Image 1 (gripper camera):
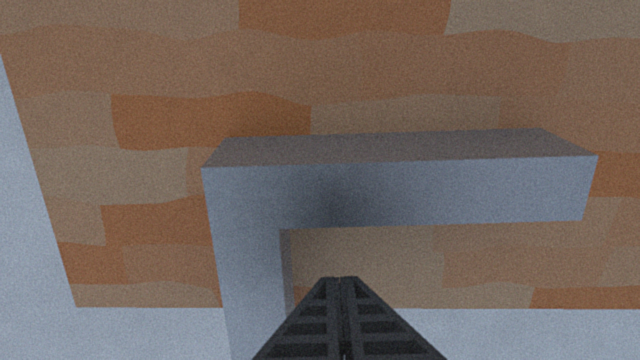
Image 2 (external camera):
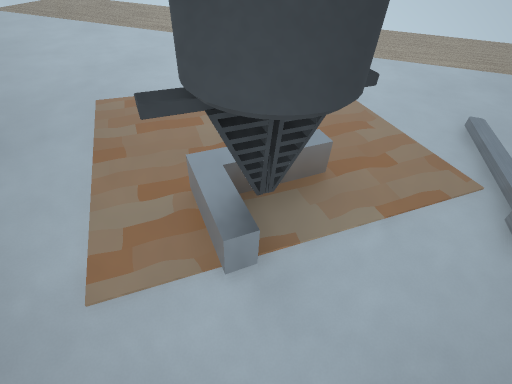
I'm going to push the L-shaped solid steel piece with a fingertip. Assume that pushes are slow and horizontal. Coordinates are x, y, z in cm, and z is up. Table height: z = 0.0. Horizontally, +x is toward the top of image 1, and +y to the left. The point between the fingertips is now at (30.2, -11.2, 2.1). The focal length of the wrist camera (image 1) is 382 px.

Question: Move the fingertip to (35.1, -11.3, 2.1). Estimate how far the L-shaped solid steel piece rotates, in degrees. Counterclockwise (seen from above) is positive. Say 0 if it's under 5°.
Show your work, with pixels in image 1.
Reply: The push goes from (339, 287) to (346, 122).
In image 1, it goes mostly up.
The center of mass is at (338, 217). Projected to the push's height, it's at (340, 231).
The push's line passes through the center of mass.
Pushing up, through the center of mass, slides it with almost no turn.
Answer: 0
